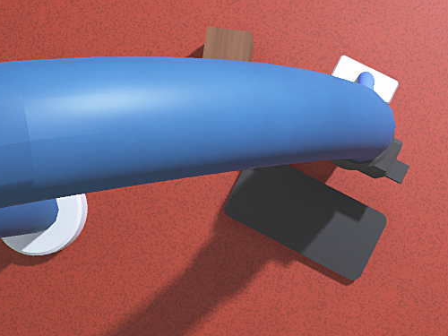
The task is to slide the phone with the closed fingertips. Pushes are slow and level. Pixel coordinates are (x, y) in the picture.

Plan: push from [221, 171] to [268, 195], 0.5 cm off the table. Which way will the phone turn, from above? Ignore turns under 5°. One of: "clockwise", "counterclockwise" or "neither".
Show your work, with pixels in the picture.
In the picture, it goes mostly right.
The center of mass is at [305, 214].
The push's line passes through the center of mass.
Pushing right, through the center of mass, slides it with almost no turn.
Answer: neither
